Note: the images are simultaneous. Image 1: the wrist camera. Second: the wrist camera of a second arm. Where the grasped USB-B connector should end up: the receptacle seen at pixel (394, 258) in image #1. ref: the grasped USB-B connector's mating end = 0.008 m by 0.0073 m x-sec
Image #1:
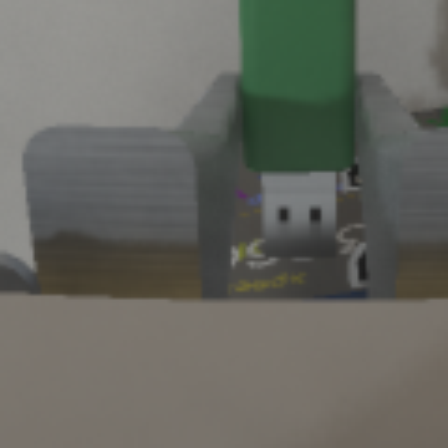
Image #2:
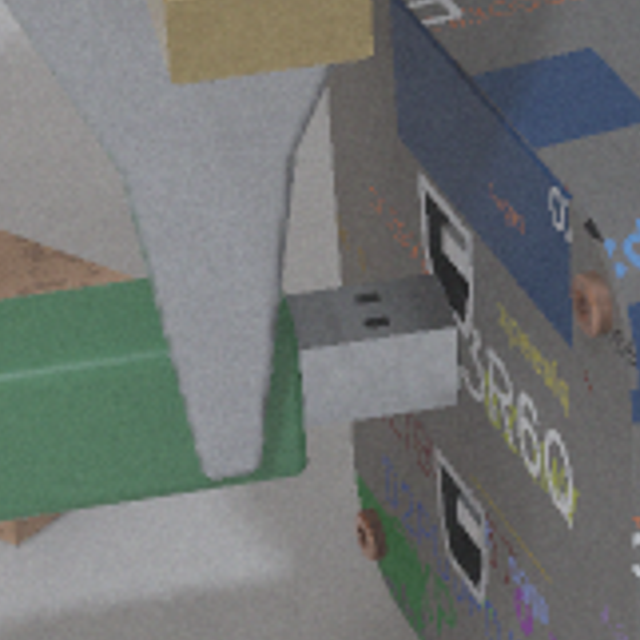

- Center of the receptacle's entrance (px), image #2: [448, 260]
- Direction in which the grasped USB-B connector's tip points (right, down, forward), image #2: [0.99, -0.16, 0.07]

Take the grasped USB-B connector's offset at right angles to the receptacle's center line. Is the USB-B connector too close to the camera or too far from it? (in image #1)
Too far
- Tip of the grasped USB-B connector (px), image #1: [299, 243]
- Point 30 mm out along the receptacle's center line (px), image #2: [70, 353]

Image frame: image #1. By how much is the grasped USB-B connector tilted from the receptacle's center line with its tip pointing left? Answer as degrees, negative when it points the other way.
10

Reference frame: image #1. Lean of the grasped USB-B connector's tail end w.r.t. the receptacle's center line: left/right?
Right
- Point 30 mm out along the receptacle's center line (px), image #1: [353, 14]
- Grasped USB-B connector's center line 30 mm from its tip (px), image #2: [47, 403]
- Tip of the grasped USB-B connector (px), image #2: [450, 342]
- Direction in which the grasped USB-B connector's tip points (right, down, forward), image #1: [0.01, 0.96, 0.27]
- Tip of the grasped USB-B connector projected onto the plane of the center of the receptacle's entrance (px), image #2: [499, 330]
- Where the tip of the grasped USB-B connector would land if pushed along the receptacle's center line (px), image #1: [305, 270]

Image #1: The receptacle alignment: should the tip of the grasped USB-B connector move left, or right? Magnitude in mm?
Right, 10 mm

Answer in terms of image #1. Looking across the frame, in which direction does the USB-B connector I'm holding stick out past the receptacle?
To the left.

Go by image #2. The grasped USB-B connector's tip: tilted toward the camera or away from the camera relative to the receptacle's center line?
Toward

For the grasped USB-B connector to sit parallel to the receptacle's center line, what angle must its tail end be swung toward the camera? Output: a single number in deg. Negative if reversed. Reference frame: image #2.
8
